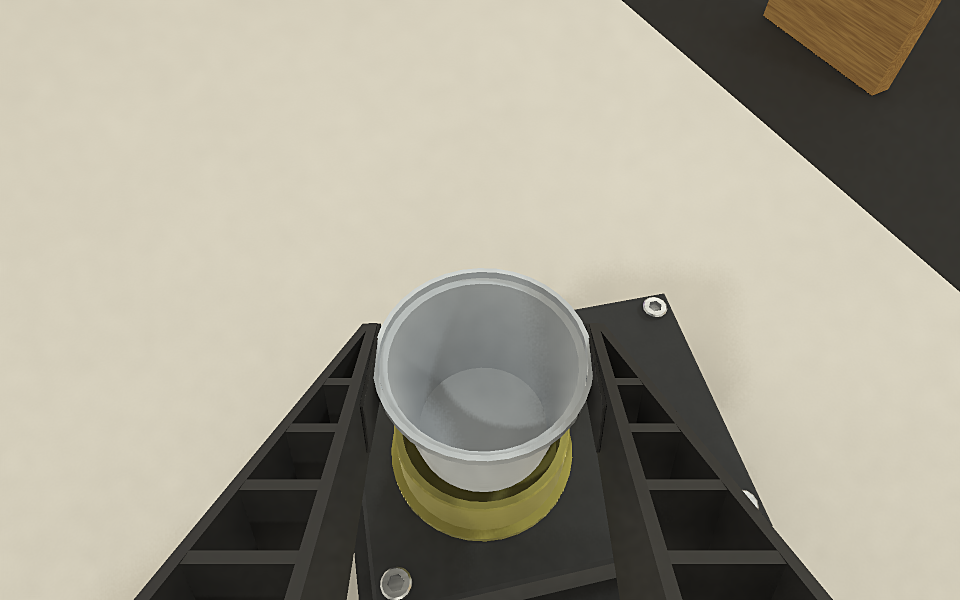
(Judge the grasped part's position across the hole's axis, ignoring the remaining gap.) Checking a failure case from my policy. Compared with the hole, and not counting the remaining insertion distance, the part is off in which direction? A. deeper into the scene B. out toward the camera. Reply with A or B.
B
